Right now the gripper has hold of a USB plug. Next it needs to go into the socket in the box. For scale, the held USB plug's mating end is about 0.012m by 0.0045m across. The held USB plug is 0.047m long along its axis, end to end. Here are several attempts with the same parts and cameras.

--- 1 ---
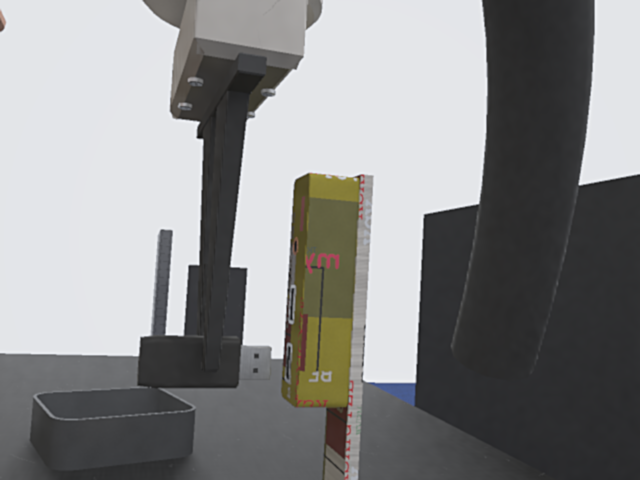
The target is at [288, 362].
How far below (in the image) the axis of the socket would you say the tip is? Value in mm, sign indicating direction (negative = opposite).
0.0

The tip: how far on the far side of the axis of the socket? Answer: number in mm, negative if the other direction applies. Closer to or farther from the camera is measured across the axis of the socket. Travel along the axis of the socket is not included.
0.0

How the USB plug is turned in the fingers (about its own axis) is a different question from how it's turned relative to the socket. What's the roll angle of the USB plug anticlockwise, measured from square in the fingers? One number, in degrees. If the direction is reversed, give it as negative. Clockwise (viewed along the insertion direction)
0
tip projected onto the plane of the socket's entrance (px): [288, 362]

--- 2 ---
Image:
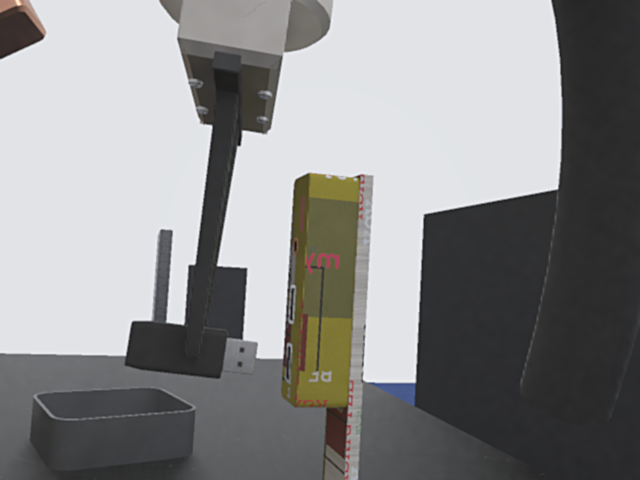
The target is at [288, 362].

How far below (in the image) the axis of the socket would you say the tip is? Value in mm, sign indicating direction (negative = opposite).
-1.5

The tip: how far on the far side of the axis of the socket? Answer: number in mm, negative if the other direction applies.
5.3

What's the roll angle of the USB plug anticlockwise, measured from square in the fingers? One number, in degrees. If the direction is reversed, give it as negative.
0
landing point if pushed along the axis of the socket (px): [285, 358]

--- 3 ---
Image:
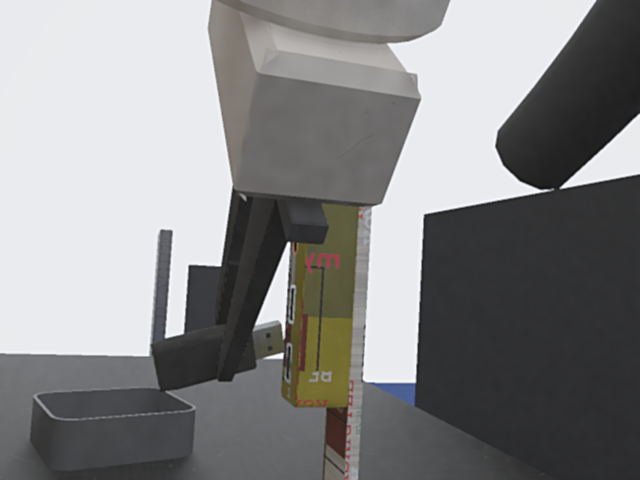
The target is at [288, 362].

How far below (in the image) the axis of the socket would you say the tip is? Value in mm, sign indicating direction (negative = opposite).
-9.9

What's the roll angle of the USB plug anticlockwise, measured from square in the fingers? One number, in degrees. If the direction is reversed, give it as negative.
24
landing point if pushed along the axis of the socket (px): [289, 336]

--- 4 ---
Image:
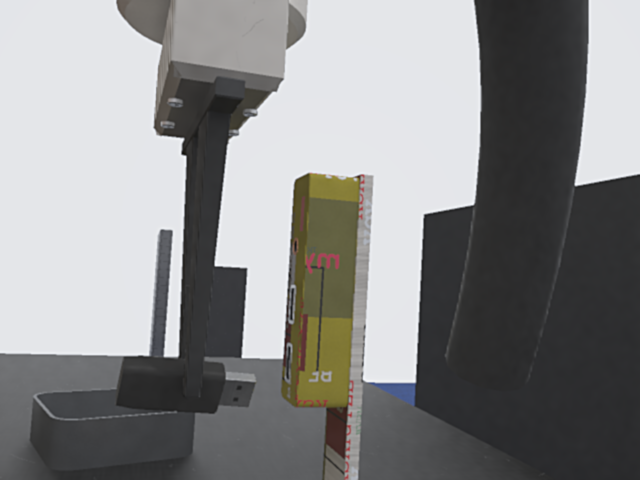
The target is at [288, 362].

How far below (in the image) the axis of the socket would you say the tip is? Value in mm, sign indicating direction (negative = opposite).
10.3

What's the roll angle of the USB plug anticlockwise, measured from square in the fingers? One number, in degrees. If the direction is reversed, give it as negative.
-27
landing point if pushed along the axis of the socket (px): [286, 390]
